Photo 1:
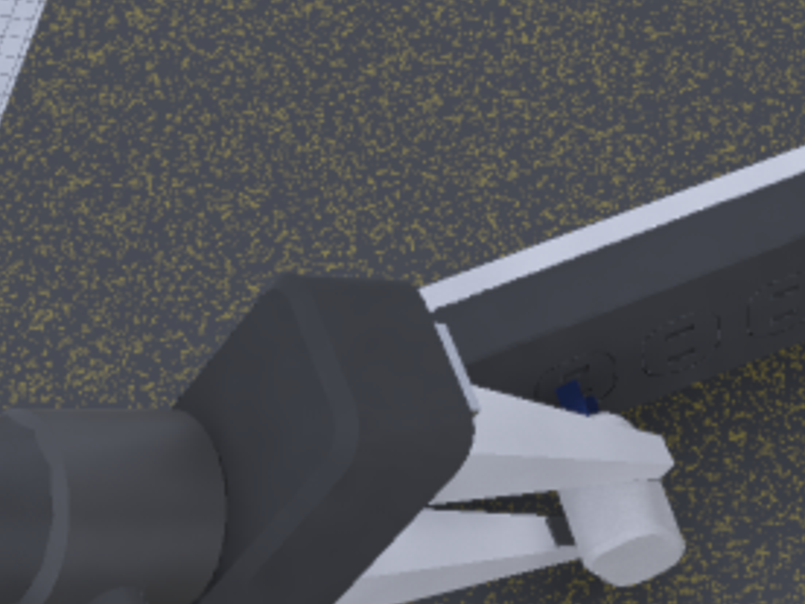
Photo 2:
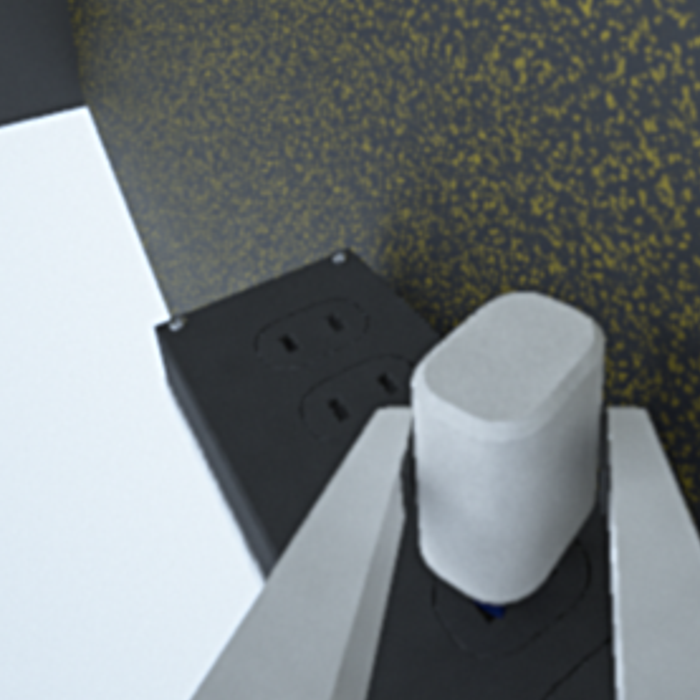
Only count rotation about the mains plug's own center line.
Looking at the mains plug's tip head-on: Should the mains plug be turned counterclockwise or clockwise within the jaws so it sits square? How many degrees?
31.3° clockwise

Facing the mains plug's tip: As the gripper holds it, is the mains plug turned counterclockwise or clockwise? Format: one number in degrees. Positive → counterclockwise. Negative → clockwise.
31.3
